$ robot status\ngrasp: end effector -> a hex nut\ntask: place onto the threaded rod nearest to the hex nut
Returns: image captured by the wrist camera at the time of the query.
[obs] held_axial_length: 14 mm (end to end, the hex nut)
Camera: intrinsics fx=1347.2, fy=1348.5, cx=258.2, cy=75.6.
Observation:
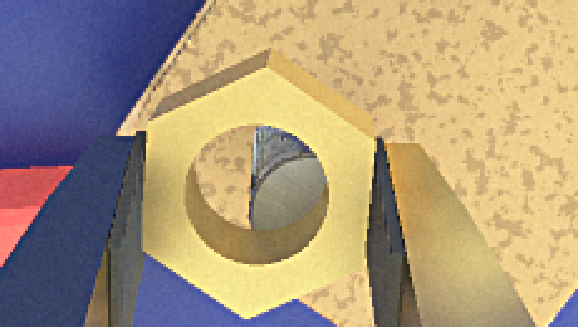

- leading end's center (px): (261, 166)
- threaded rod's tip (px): (310, 215)
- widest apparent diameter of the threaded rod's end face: 117 px
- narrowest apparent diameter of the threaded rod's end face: 112 px
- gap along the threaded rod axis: 0.5 mm
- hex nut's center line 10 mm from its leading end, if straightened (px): (260, 187)
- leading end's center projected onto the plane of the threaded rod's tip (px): (261, 165)
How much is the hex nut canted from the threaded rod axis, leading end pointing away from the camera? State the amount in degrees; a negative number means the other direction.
0.0
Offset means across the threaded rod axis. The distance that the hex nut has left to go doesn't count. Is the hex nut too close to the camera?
Yes.
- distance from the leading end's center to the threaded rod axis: 8.8 mm
